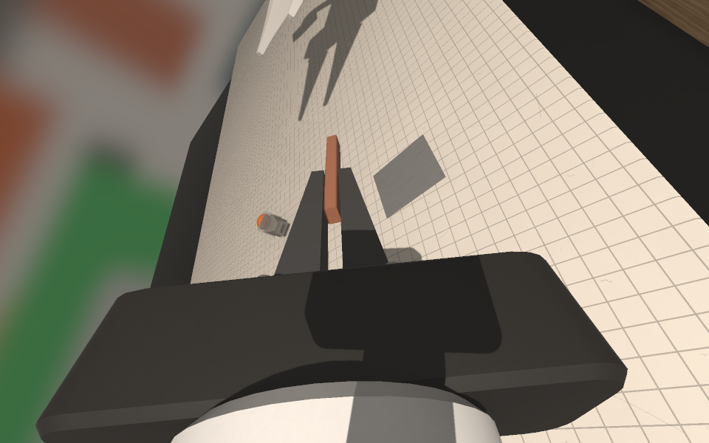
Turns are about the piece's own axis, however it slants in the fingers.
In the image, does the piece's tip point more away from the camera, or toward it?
away
